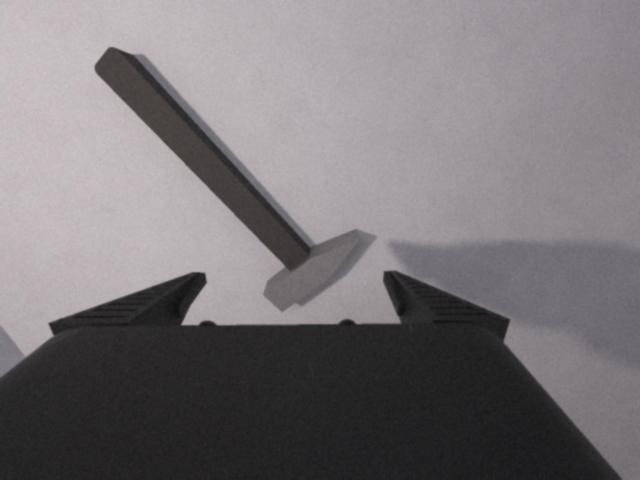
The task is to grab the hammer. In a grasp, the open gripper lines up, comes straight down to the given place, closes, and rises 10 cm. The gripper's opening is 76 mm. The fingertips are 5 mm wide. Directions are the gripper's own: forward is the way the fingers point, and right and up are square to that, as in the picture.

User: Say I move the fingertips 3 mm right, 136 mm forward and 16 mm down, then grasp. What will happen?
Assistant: A finger hits the hammer on the way in.
